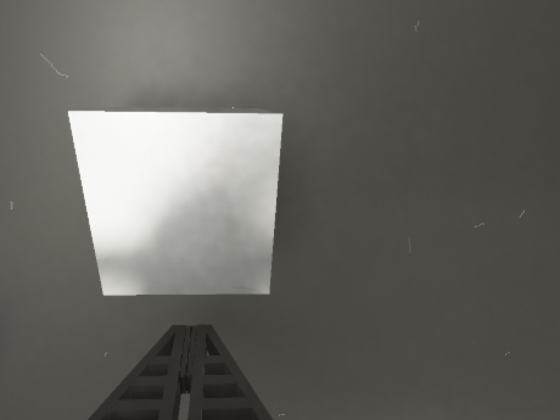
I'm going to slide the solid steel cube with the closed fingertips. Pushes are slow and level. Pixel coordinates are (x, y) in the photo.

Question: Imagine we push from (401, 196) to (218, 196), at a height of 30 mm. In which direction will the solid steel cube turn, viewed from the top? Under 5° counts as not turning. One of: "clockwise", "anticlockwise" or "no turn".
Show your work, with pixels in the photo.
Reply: In the photo, it goes mostly left.
The center of mass is at (189, 191). Projected to the push's height, it's at (188, 195).
The push's line passes through the center of mass.
Pushing left, through the center of mass, slides it with almost no turn.
Answer: no turn
